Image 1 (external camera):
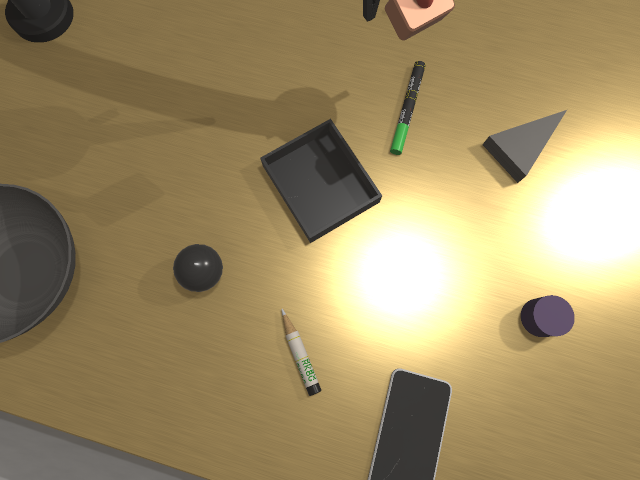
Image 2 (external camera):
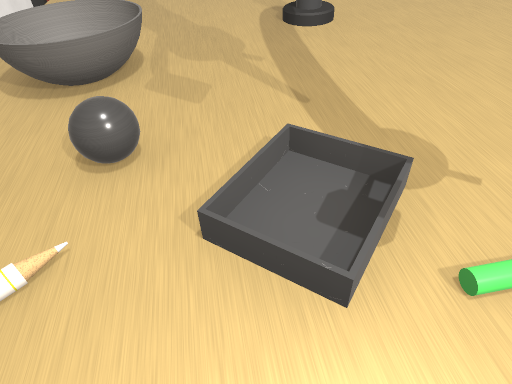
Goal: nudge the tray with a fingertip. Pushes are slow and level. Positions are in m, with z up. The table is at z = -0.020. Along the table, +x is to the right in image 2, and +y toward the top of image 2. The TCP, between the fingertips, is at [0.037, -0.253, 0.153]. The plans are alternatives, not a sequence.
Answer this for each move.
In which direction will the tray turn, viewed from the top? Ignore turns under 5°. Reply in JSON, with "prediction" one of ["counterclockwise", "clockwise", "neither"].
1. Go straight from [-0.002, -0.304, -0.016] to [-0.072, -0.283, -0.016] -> {"prediction": "clockwise"}
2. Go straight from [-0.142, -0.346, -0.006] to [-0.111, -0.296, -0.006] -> {"prediction": "neither"}
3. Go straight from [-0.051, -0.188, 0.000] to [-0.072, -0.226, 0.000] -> {"prediction": "neither"}
